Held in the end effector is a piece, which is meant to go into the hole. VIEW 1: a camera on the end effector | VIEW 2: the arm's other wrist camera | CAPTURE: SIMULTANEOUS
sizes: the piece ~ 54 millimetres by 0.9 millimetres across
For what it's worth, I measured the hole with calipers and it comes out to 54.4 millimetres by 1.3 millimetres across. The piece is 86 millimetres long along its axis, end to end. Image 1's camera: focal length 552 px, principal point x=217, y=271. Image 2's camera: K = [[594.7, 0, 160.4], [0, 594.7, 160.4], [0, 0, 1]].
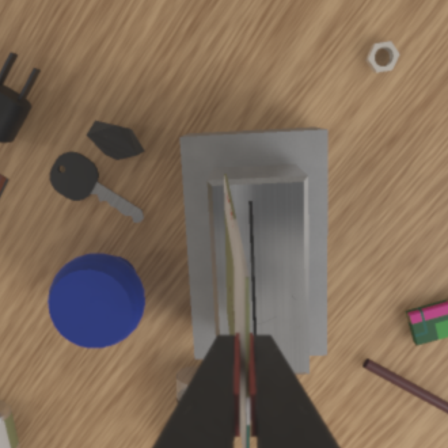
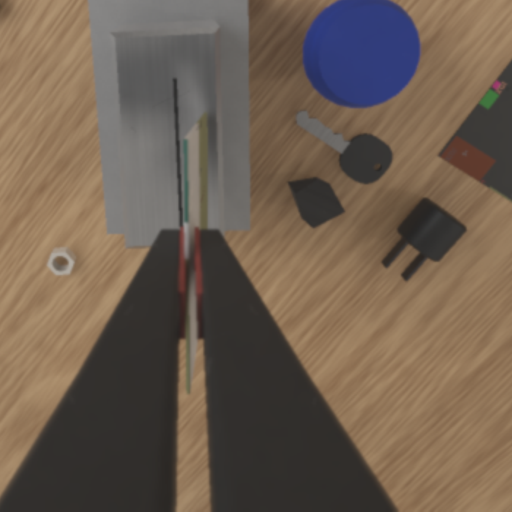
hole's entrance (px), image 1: x=252, y=273
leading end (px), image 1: x=226, y=247
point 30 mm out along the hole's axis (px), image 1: x=254, y=299
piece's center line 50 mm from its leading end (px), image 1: x=236, y=311
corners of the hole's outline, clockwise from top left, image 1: x=248, y=203, x=252, y=203, x=256, y=338, x=253, y=338
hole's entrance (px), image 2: x=178, y=156
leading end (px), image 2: x=206, y=190
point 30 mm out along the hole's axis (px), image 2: x=176, y=183
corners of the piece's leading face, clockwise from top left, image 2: x=204, y=116, x=207, y=115, x=207, y=261, x=205, y=261
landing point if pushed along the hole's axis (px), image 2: x=205, y=186
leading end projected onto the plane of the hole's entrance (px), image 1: x=226, y=244

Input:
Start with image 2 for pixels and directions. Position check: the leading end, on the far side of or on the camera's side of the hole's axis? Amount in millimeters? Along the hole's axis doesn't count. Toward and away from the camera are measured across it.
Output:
far side, 11 mm

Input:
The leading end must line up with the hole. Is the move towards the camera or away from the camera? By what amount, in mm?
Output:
towards, 11 mm

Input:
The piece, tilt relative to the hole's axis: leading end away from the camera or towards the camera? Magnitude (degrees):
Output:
away, 8 deg

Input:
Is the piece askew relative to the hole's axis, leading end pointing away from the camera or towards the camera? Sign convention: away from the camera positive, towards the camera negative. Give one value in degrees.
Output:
8

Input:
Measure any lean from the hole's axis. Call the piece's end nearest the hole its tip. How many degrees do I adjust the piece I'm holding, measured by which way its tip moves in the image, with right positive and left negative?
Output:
-4°

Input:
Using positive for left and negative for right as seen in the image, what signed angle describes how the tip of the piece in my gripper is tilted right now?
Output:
-4°

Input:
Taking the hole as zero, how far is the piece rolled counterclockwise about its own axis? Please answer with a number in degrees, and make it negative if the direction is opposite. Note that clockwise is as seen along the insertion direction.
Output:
-1

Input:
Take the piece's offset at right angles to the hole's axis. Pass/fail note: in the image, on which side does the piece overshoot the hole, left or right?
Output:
Right

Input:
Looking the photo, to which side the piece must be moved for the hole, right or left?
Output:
Left

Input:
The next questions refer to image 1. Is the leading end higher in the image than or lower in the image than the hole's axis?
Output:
higher

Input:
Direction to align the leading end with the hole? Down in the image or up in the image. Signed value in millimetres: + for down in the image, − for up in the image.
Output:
11
